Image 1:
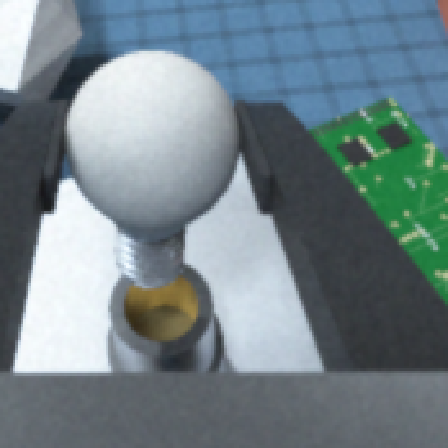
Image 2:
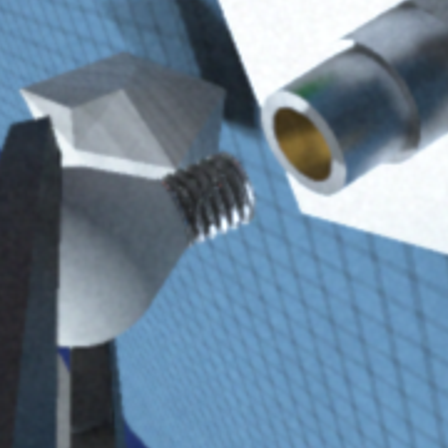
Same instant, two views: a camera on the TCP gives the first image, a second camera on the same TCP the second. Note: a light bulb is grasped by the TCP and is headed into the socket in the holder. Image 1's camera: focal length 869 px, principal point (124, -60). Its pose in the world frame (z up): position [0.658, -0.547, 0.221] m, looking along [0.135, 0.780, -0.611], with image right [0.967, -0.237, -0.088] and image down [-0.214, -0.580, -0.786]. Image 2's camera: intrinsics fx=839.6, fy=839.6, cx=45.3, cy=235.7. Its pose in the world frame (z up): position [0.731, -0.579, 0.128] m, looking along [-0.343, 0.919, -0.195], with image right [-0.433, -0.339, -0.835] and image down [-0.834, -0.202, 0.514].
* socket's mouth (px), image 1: (160, 305)
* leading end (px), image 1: (149, 261)
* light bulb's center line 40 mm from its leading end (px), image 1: (153, 105)
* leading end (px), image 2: (237, 185)
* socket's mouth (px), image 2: (301, 144)
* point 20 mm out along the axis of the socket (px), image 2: (212, 200)
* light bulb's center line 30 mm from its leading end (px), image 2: (85, 250)
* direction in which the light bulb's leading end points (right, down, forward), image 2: [0.91, -0.39, 0.13]
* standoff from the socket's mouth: 13.6 mm
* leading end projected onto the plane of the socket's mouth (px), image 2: (296, 147)
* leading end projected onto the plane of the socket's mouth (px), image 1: (154, 297)

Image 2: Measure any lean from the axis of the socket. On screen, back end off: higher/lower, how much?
Higher, 9°

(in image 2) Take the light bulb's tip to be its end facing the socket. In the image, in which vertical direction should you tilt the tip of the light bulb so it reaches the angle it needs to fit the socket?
Up

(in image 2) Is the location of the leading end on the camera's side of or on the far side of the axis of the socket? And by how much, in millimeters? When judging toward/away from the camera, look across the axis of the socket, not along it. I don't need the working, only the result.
far side, 2.1 mm

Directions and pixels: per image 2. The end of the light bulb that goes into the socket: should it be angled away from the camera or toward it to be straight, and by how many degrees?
Away from the camera, 3°

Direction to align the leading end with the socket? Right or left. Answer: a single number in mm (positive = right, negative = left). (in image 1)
1.1
